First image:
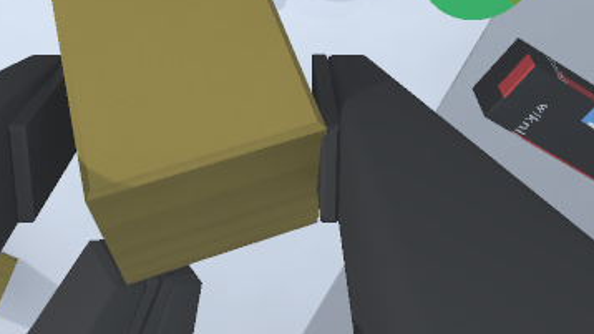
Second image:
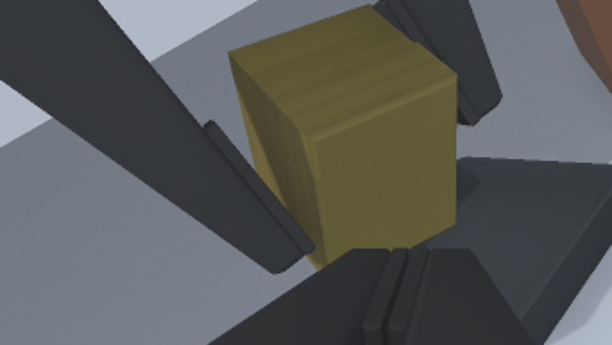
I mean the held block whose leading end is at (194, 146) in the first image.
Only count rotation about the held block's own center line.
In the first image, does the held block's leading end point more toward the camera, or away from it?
Away
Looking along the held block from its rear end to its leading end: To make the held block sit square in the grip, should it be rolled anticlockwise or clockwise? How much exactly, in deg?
Clockwise, 18°
